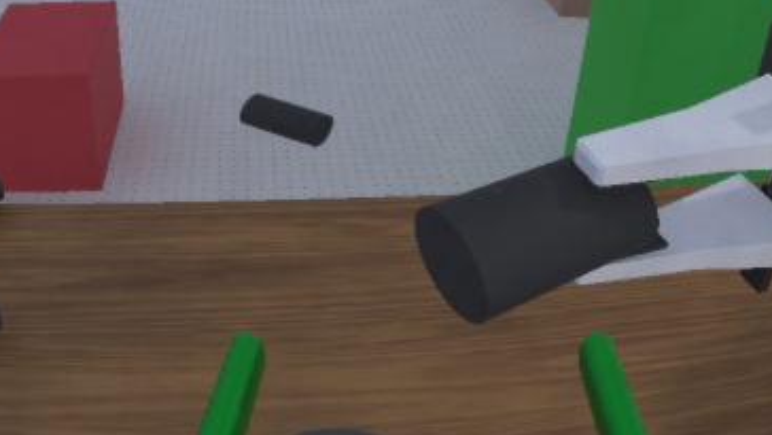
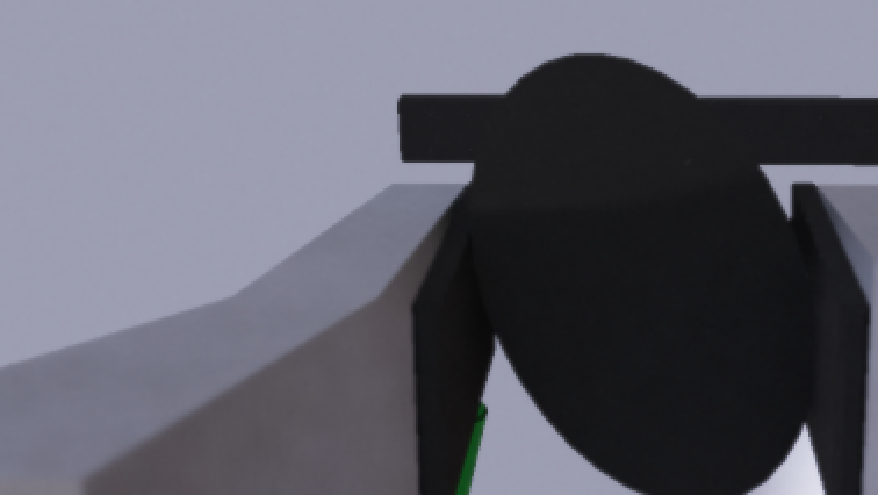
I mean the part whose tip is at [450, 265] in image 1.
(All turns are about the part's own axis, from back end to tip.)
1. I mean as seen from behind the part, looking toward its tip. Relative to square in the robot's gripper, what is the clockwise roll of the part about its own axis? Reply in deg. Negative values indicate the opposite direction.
-24.7
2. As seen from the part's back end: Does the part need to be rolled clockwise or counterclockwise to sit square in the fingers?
Clockwise
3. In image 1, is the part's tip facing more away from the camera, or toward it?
Toward
